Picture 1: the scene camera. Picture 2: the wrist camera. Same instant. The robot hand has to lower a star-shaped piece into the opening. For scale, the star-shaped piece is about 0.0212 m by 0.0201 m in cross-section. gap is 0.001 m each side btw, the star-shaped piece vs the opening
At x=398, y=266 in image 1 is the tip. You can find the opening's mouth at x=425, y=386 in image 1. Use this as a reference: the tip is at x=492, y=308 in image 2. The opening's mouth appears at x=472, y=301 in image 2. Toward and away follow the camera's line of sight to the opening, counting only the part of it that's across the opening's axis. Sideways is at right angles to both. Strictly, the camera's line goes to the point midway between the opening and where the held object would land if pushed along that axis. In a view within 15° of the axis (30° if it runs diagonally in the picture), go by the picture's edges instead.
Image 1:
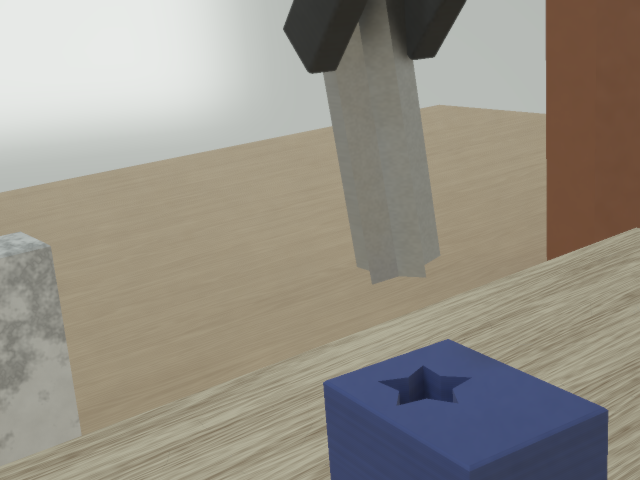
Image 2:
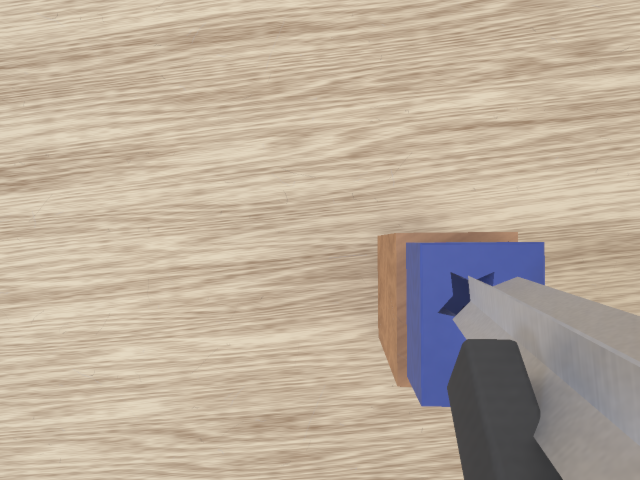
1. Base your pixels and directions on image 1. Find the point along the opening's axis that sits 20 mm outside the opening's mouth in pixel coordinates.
x=422, y=313
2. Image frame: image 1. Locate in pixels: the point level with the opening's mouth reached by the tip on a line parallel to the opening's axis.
x=404, y=387
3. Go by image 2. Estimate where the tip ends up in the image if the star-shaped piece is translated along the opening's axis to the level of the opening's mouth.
x=459, y=293
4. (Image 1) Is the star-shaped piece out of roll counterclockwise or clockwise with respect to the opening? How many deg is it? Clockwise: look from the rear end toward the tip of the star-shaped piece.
1° clockwise
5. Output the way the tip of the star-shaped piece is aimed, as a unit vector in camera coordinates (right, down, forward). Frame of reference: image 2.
[0.17, -0.01, 0.98]
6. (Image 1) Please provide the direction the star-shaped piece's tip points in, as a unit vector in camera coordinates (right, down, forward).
[0.17, 0.92, 0.34]
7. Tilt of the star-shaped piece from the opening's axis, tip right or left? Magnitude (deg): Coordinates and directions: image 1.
5° right
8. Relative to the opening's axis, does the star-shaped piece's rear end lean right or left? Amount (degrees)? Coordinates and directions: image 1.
5° left
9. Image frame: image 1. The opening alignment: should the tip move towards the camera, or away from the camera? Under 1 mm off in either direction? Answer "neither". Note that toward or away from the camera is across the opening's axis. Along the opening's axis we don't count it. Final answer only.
neither
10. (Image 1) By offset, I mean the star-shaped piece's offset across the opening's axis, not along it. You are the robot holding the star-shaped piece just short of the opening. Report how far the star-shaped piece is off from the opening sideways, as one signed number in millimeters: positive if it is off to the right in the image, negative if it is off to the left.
-5.2 mm
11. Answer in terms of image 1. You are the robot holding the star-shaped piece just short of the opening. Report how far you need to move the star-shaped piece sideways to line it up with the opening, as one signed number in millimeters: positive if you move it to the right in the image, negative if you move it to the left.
+5.2 mm
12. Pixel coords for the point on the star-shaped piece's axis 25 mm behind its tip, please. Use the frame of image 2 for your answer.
x=517, y=327
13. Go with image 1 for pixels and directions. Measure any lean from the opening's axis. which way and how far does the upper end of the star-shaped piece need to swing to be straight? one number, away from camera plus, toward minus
+5°
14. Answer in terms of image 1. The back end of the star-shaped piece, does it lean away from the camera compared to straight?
No
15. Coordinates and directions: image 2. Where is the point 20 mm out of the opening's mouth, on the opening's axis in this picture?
x=492, y=310
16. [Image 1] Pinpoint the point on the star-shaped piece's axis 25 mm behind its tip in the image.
x=383, y=171
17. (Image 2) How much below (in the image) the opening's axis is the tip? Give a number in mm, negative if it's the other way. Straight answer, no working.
-0.5
